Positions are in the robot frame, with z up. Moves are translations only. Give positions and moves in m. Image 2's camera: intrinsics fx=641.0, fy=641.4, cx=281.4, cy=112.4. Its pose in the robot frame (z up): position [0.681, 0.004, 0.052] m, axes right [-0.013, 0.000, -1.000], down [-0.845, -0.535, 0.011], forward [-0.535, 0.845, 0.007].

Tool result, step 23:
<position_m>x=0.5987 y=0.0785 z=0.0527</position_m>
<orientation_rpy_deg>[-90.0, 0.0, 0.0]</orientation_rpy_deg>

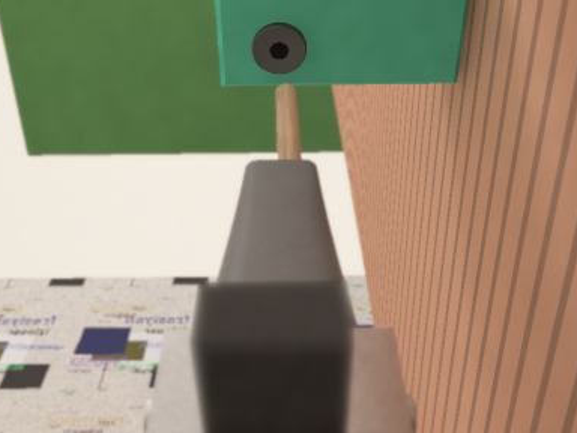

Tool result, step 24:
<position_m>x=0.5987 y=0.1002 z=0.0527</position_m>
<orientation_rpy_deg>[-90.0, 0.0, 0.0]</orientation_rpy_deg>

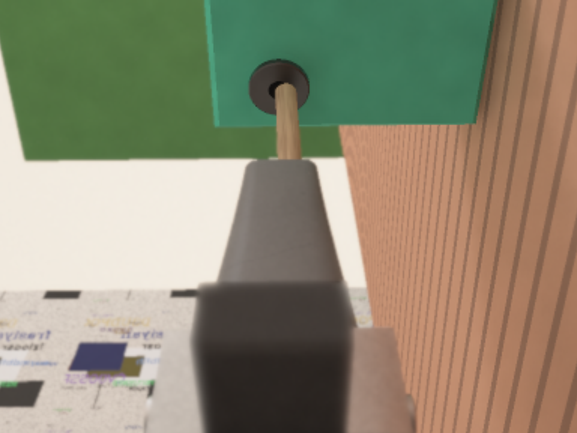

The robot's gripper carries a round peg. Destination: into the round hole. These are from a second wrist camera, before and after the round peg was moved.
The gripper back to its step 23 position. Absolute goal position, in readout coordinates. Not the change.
x=0.5987 y=0.0785 z=0.0527

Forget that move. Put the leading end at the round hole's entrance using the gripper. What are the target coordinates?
x=0.5983 y=0.1019 z=0.0544
